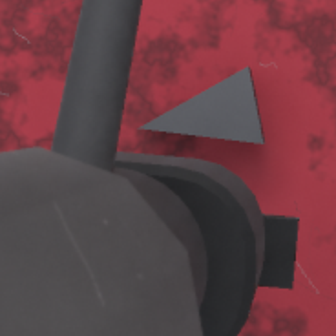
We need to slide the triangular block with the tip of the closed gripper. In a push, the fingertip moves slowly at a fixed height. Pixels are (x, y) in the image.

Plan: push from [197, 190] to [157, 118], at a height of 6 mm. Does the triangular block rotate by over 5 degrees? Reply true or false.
true
